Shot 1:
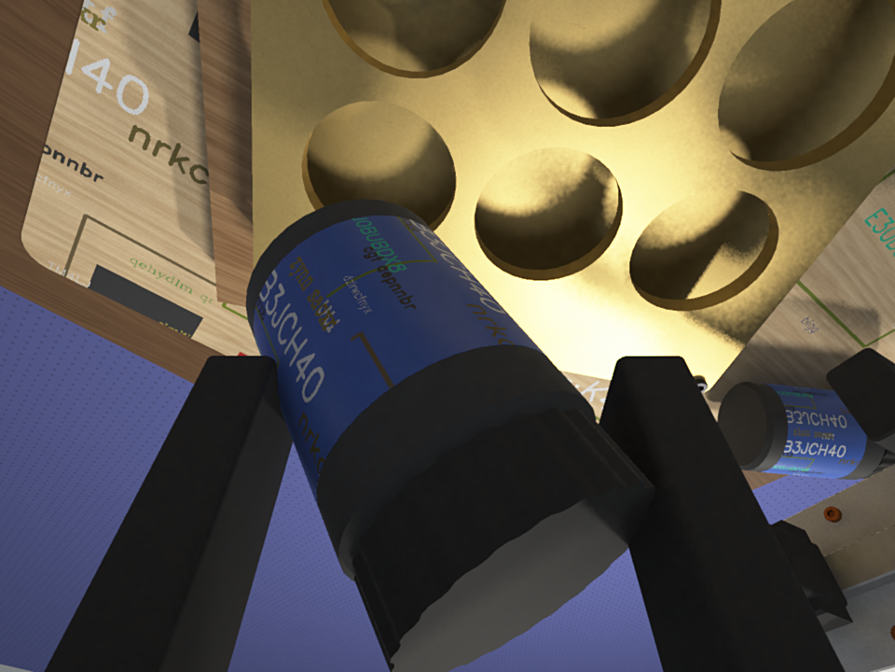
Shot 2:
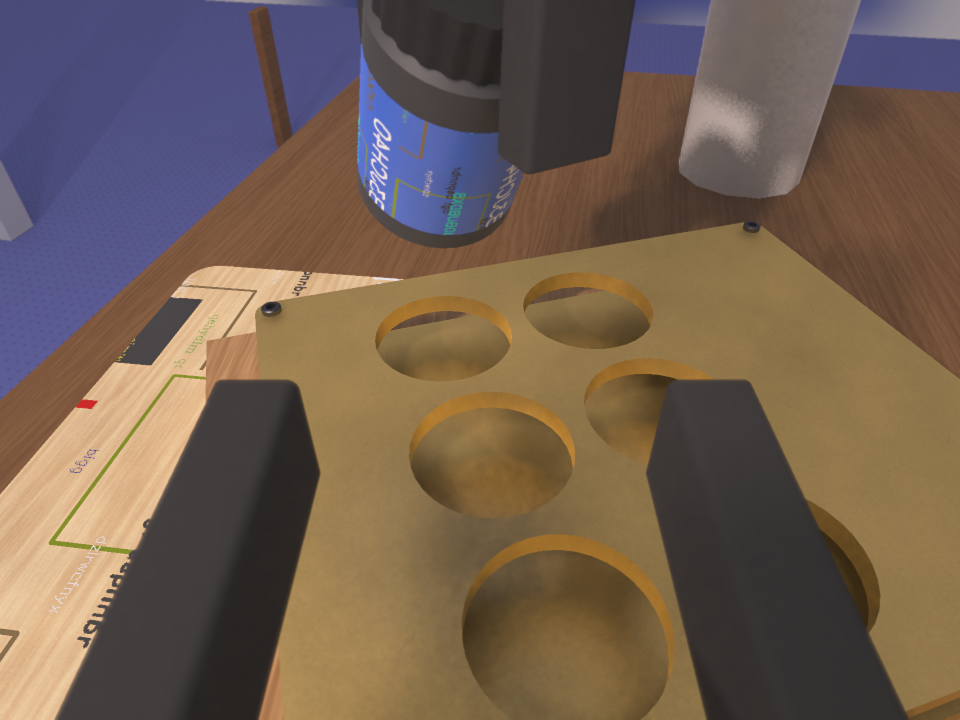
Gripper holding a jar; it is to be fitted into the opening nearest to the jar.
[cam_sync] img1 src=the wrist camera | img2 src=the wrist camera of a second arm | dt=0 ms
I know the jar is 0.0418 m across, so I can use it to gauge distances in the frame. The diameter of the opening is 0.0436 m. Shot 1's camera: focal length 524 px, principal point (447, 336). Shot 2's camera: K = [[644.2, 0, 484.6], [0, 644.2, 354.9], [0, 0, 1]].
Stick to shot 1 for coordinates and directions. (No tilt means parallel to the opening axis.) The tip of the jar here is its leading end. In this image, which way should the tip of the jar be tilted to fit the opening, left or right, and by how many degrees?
Right, 29 degrees
